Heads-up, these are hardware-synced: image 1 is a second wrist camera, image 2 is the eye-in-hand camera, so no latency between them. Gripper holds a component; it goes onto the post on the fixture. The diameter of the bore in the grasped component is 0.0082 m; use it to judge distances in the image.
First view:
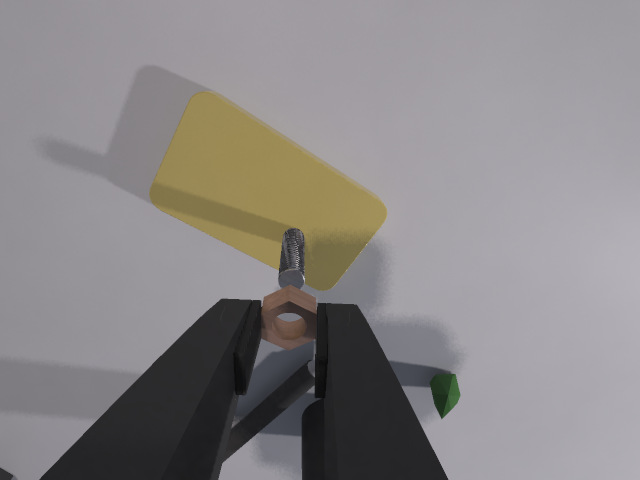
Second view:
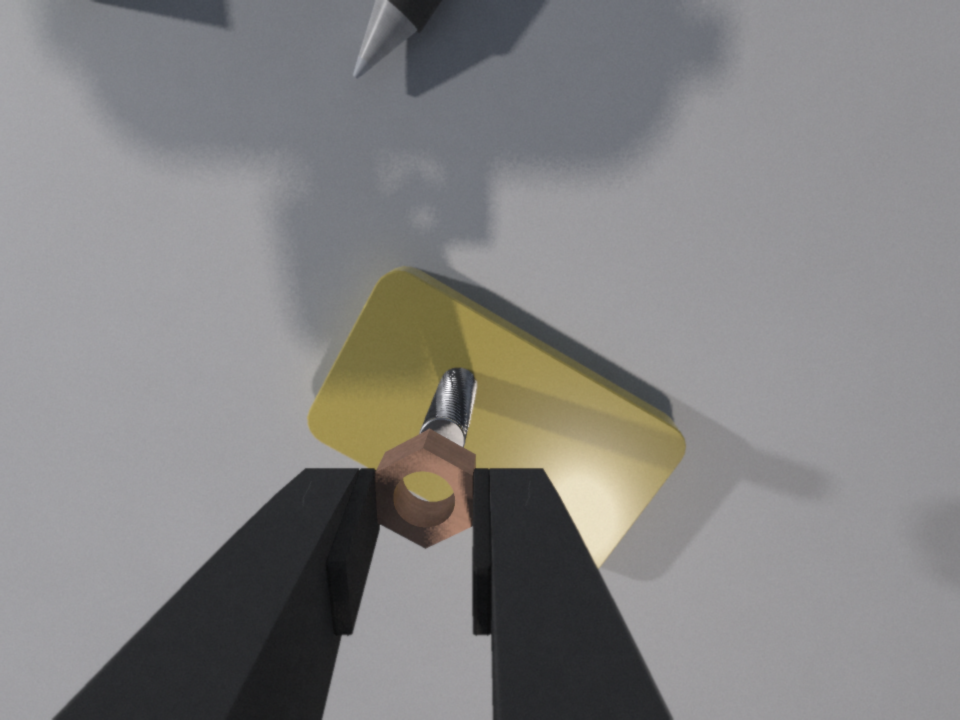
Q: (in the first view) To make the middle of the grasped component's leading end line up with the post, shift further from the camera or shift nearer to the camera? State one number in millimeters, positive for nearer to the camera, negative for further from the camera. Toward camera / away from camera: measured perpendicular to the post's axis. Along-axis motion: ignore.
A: -0.1

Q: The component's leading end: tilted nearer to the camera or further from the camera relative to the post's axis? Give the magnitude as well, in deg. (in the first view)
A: 0°

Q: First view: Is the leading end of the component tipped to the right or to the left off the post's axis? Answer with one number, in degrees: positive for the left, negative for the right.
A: 0
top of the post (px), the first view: (291, 281)
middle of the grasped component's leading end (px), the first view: (289, 308)
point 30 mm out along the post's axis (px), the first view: (287, 362)
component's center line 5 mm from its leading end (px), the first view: (289, 321)
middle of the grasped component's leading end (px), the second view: (431, 475)
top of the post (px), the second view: (441, 439)
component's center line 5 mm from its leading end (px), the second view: (426, 493)
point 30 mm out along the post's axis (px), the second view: (410, 546)
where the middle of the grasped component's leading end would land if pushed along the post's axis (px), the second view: (441, 440)
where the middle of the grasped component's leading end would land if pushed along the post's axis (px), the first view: (291, 281)
